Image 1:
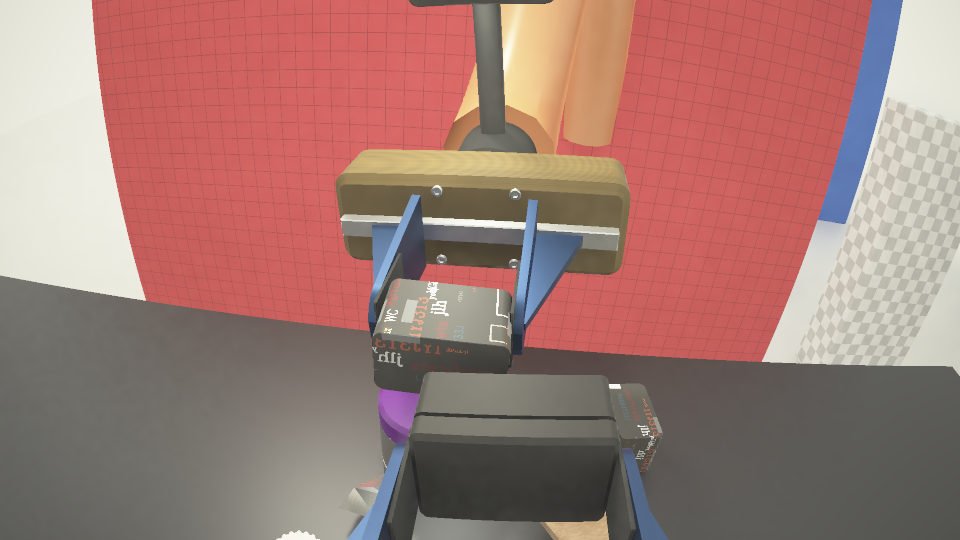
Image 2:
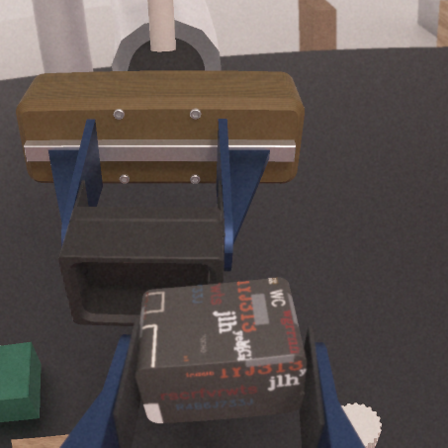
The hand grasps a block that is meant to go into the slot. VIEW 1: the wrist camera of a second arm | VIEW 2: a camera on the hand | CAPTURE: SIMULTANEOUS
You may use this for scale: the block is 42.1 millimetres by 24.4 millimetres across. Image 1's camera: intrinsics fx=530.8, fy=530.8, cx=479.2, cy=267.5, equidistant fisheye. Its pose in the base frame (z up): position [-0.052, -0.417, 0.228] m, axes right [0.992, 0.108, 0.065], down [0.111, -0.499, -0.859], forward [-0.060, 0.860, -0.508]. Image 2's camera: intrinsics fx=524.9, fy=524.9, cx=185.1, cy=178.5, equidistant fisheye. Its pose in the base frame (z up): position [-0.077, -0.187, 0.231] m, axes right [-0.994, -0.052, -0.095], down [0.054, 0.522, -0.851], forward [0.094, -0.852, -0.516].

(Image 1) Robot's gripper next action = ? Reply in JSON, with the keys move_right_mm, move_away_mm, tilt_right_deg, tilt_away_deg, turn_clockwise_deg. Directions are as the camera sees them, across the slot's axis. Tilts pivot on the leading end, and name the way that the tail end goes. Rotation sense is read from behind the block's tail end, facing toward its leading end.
{"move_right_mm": 24.2, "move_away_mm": 4.0, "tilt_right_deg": 1, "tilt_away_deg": 6, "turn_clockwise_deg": 6}
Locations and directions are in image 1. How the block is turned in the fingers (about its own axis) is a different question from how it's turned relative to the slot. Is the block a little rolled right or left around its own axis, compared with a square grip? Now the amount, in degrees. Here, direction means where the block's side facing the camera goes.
right, 6°
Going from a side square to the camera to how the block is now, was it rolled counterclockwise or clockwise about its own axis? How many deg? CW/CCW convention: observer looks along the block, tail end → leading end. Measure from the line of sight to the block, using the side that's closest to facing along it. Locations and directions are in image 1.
clockwise, 5°
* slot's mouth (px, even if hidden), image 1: (515, 418)
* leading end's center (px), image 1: (439, 369)
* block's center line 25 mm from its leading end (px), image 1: (448, 319)
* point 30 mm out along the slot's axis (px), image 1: (516, 358)
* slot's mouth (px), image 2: (142, 295)
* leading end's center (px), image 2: (218, 314)
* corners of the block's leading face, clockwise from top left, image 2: (140, 289), (289, 275), (288, 335), (154, 347)
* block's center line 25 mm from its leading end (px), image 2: (222, 379)
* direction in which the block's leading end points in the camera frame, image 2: [0.00, -0.49, 0.87]
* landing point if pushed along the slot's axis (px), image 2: (216, 281)
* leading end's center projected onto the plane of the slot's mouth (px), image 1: (433, 398)
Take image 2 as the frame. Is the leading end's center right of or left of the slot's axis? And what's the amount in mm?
right, 23 mm
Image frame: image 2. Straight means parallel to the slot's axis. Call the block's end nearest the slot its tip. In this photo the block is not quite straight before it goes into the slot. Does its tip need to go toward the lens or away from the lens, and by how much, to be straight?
Toward the lens, 6°
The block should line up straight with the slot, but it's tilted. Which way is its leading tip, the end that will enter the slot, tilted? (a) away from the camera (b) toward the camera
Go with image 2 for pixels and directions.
a
